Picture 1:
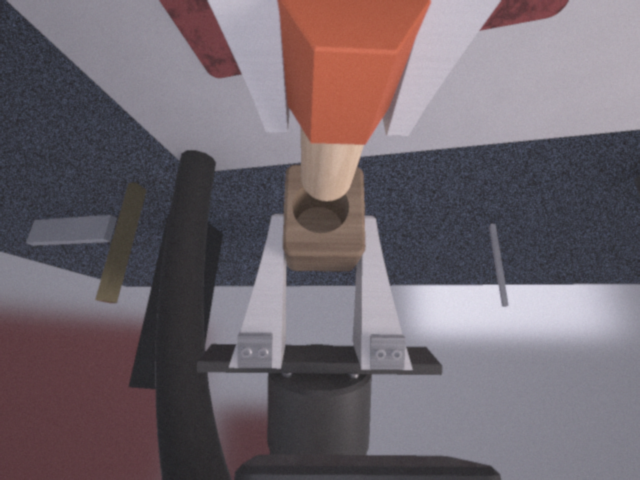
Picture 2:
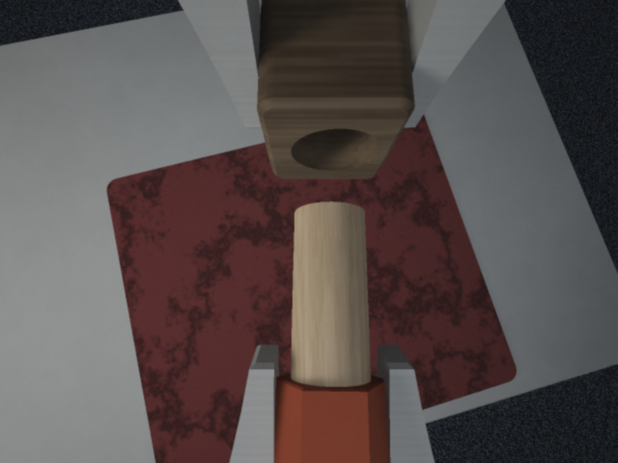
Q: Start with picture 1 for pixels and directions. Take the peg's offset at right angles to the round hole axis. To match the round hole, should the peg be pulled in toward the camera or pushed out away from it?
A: Pulled in
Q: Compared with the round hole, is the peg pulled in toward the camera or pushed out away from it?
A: Pushed out
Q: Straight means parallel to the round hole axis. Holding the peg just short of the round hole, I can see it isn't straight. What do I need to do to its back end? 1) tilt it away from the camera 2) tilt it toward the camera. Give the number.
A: 1
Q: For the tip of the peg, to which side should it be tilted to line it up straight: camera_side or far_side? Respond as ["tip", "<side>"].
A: ["tip", "camera_side"]
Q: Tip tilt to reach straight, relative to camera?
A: 2.2° toward the camera.
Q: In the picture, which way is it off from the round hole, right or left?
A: right
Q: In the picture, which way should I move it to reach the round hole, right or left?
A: left
